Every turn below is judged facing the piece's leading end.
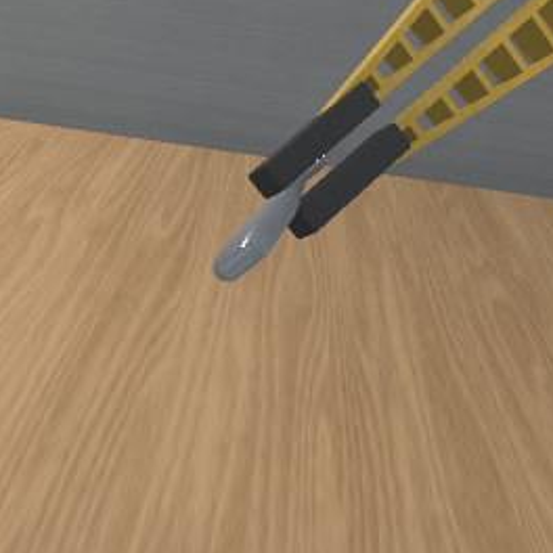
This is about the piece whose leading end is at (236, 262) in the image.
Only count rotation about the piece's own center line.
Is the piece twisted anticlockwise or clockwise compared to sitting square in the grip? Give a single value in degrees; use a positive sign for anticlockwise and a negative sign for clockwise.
0.2
